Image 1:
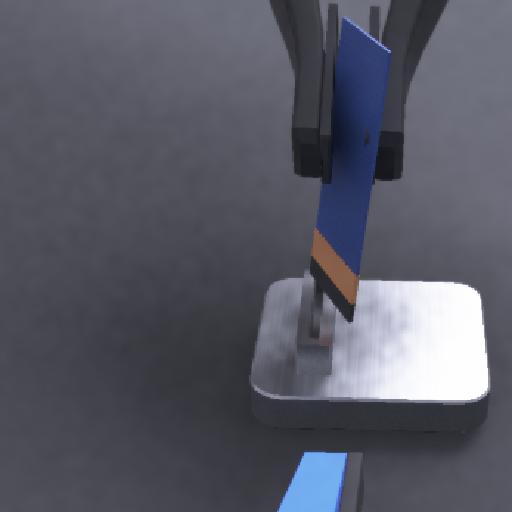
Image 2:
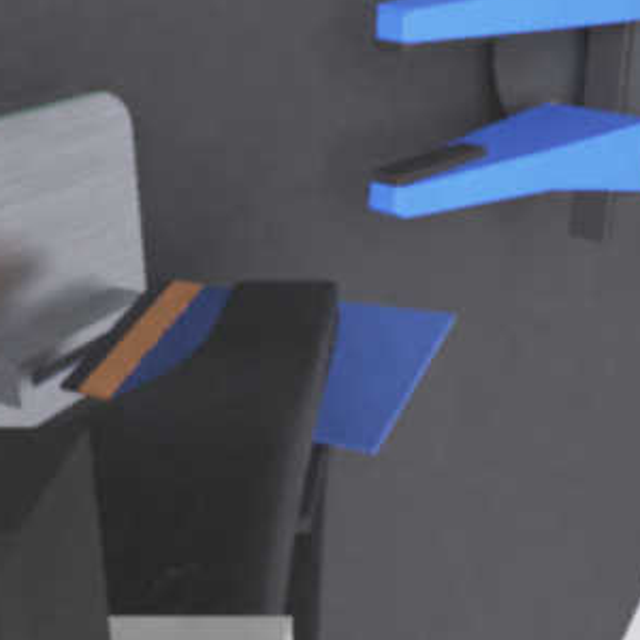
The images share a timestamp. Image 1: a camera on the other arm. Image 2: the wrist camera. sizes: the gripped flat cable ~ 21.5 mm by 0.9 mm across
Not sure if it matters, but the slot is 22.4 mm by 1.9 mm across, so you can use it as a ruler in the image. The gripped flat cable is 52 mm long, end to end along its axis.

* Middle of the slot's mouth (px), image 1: [317, 305]
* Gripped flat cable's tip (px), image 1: [330, 296]
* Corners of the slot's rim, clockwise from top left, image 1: [315, 276], [325, 276], [318, 338], [309, 337]
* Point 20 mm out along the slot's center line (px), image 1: [316, 217]
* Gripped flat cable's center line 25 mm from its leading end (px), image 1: [346, 178]
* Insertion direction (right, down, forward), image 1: [-0.08, 0.81, 0.58]
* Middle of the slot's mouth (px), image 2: [92, 347]
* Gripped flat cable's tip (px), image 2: [110, 331]
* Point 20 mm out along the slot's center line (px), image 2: [205, 373]
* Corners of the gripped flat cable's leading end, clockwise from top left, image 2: [155, 279], [157, 283], [61, 390], [58, 385]
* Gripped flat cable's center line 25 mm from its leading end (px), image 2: [241, 352]
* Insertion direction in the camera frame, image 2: [-0.92, -0.11, 0.39]
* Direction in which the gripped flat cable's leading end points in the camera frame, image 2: [-0.86, -0.03, 0.51]
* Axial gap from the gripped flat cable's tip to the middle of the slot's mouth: 2.9 mm
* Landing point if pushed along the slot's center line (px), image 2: [95, 328]
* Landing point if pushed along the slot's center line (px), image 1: [330, 308]
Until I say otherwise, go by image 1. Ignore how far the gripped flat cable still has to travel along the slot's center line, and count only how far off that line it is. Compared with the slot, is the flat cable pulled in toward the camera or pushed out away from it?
Pulled in
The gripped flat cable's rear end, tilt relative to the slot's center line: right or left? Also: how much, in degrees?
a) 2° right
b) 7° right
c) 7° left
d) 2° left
b
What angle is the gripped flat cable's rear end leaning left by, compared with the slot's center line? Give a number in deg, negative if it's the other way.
-7
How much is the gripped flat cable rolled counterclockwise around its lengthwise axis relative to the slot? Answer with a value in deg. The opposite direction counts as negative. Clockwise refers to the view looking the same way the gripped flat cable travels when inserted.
23
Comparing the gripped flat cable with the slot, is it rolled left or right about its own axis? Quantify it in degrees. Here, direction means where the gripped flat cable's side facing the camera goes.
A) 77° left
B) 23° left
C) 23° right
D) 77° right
C
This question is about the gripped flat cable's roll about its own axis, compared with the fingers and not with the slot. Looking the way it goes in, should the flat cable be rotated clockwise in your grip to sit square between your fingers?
Yes
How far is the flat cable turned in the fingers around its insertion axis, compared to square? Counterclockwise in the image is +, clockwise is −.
24°
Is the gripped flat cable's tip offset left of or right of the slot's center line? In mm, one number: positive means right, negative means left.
2.6
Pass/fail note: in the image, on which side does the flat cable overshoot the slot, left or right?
Right
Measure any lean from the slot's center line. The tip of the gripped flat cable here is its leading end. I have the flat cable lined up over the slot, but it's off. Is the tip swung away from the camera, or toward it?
Toward the camera.
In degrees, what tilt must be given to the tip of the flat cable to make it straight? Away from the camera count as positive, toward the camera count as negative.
+6°
